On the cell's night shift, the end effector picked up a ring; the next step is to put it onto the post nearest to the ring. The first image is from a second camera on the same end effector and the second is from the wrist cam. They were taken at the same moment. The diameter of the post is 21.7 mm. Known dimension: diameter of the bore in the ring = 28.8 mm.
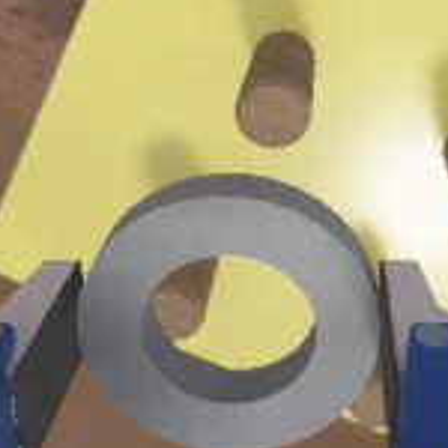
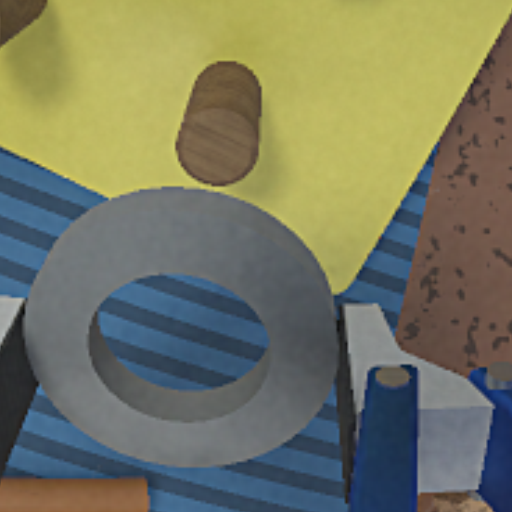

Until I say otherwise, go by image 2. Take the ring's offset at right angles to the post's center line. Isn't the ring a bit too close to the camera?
Yes
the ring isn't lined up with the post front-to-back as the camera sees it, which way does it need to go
back, away from the camera
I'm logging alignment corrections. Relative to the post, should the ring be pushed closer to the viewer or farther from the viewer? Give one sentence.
It should be pushed farther from the viewer.
